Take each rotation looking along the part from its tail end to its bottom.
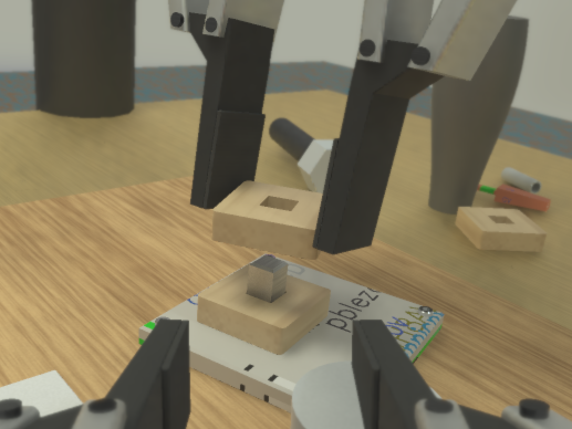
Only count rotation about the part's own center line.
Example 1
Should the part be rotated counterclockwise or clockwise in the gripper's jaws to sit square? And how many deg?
21° clockwise
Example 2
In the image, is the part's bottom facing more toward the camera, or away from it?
away
